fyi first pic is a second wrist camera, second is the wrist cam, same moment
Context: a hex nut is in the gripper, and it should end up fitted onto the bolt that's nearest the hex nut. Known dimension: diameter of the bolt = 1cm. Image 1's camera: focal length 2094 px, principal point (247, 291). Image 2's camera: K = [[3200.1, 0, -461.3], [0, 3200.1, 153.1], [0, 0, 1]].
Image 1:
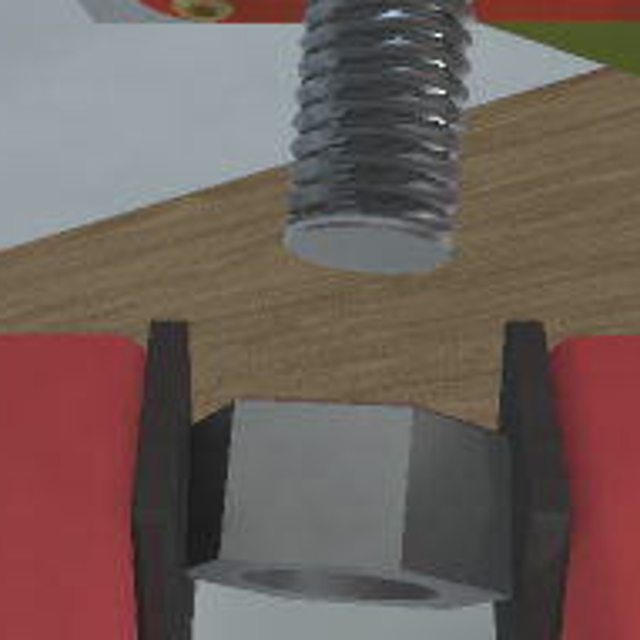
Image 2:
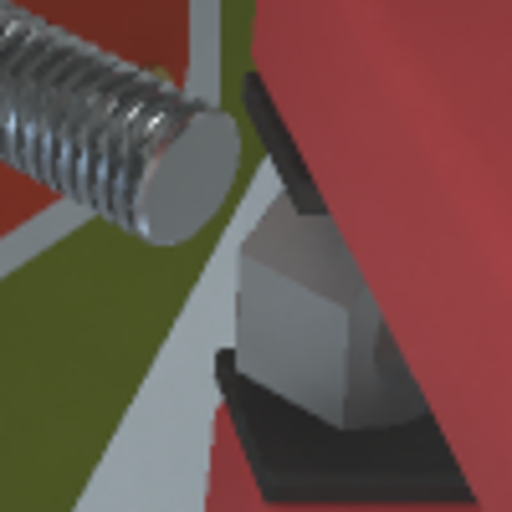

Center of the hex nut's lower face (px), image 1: (352, 429)
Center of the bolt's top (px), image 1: (368, 251)
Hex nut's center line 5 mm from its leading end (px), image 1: (345, 520)
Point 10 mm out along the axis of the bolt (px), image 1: (354, 427)
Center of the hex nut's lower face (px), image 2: (318, 248)
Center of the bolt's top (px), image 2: (193, 180)
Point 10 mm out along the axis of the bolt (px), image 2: (317, 245)
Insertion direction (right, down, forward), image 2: [-0.64, -0.40, 0.66]
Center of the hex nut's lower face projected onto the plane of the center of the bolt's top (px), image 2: (192, 181)
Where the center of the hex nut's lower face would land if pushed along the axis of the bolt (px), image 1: (367, 251)
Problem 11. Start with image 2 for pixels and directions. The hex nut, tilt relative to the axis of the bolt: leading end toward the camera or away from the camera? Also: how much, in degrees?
0 deg
